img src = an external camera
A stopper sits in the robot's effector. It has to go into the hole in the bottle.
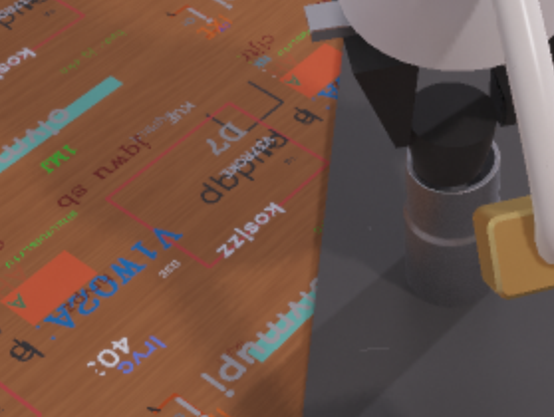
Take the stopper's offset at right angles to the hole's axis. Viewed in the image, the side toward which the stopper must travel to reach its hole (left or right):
Right
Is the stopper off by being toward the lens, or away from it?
Toward the lens, 4.9 mm.
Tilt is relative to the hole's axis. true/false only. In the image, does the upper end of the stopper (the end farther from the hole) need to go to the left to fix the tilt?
true
